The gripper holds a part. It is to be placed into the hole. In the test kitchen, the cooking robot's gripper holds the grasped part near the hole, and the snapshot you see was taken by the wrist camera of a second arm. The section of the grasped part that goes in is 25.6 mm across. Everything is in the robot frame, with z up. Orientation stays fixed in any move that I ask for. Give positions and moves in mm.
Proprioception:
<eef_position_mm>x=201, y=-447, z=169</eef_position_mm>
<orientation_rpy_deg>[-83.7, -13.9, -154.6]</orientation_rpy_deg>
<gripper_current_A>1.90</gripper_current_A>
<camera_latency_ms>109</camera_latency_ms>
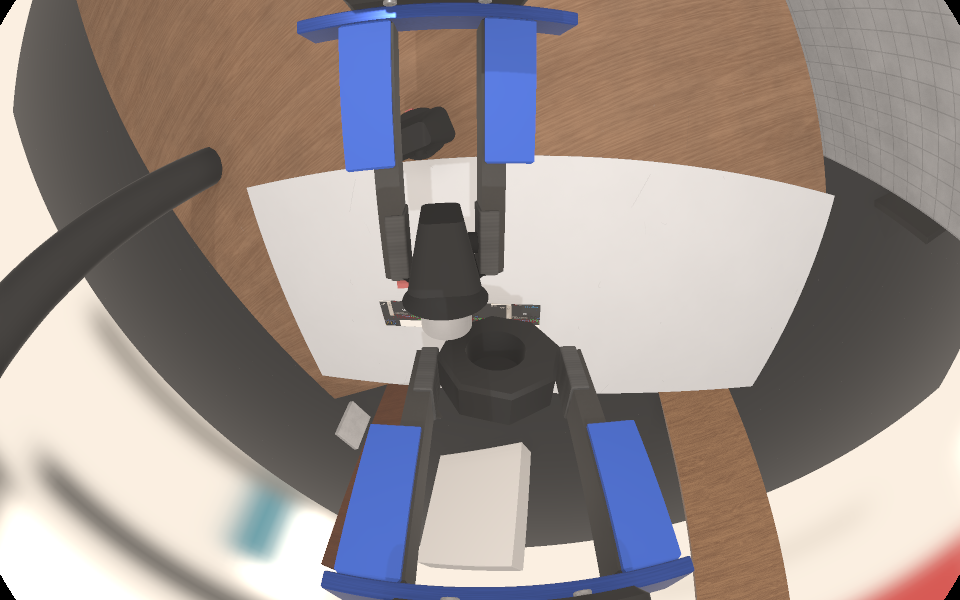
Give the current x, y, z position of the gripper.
x=201, y=-447, z=169
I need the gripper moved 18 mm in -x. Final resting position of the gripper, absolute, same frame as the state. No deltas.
x=183, y=-447, z=169
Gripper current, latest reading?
1.90 A
